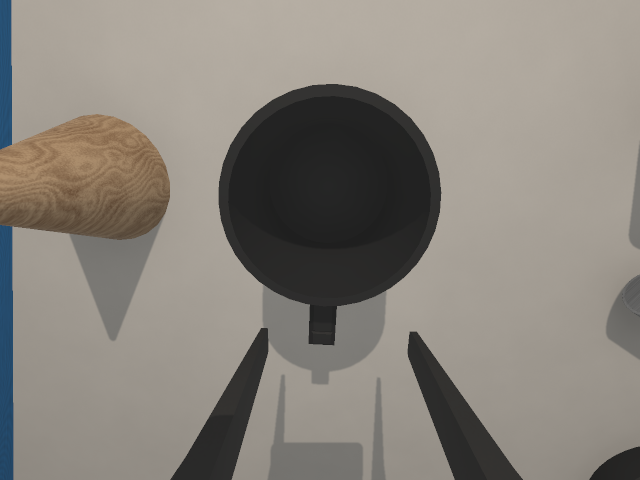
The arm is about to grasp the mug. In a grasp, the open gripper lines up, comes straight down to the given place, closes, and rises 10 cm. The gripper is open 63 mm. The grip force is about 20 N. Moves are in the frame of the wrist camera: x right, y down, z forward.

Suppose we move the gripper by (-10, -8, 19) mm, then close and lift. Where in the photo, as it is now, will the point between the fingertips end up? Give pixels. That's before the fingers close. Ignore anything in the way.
(317, 311)

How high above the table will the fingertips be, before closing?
46 mm

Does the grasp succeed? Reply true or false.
true

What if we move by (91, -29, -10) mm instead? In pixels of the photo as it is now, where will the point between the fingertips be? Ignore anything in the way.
(558, 278)

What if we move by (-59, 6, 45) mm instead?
(235, 325)

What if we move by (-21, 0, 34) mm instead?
(297, 319)

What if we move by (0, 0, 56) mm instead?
(332, 309)

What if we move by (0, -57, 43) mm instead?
(333, 220)

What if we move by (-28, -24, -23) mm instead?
(265, 297)

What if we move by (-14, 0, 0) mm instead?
(306, 340)
